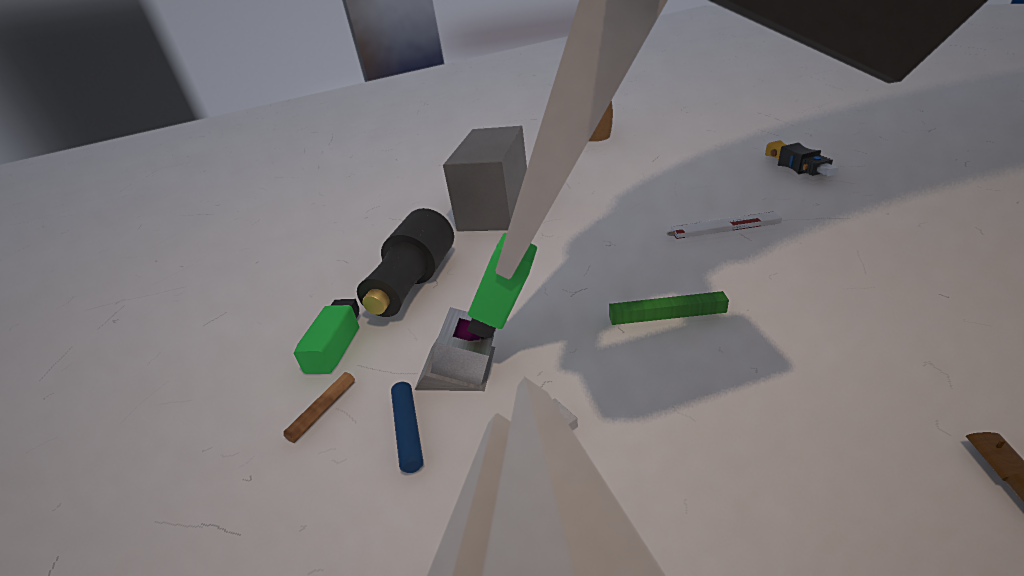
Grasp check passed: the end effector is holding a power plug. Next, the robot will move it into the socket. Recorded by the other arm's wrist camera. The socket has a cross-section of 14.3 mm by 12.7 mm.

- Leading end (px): (481, 327)
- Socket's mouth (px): (468, 330)
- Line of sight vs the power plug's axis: 51 degrees
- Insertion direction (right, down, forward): [-0.22, 0.78, 0.59]
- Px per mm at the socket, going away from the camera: 1.4
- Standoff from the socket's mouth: 1.7 mm
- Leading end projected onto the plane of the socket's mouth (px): (481, 330)
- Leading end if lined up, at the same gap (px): (469, 327)

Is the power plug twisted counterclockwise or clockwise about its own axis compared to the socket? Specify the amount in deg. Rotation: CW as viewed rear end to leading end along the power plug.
Clockwise, 4 degrees

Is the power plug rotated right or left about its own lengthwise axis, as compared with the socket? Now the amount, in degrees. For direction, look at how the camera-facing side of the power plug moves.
Left, 4 degrees

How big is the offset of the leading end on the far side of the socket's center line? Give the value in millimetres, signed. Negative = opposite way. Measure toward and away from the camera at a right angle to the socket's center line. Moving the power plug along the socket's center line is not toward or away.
2.2

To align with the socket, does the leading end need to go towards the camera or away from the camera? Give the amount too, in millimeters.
Towards, 2.2 mm

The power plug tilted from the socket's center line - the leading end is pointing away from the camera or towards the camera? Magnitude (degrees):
Towards, 2 degrees
